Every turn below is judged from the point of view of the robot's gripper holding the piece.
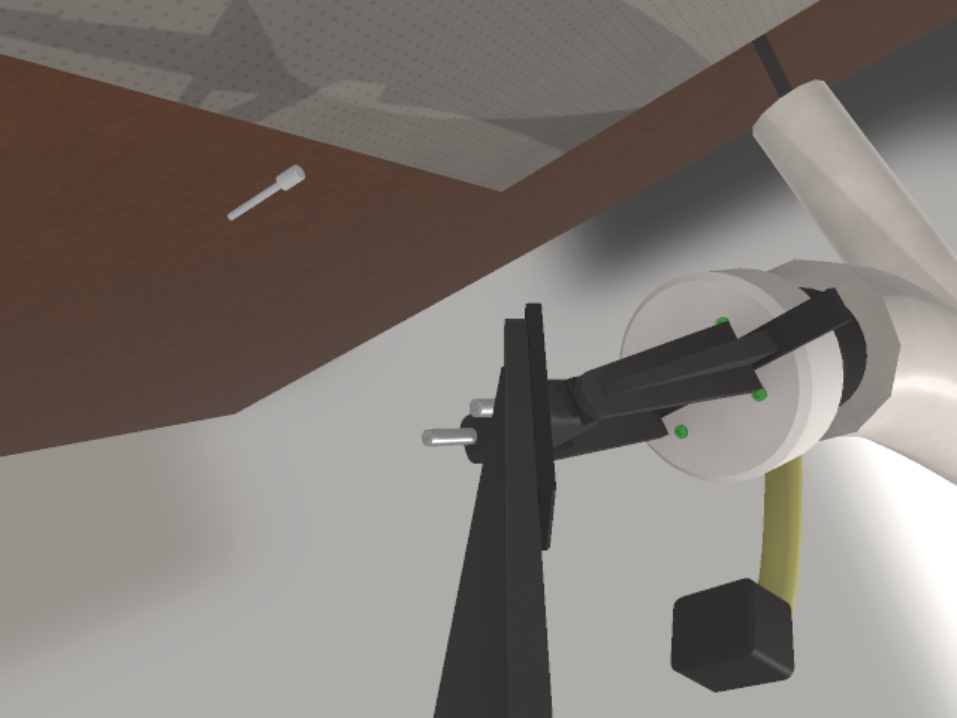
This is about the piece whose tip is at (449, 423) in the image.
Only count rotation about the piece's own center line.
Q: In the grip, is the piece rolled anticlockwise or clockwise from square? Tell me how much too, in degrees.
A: 0°

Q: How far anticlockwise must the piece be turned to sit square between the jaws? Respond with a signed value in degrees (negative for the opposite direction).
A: 0

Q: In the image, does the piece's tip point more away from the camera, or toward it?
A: toward
